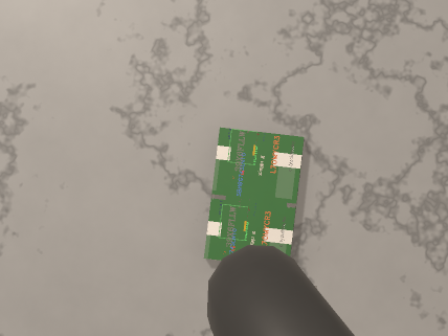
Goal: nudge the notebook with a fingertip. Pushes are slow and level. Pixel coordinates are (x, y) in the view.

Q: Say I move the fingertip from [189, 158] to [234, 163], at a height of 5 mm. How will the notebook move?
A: It slides, and turns clockwise by about 10° (seen from above).
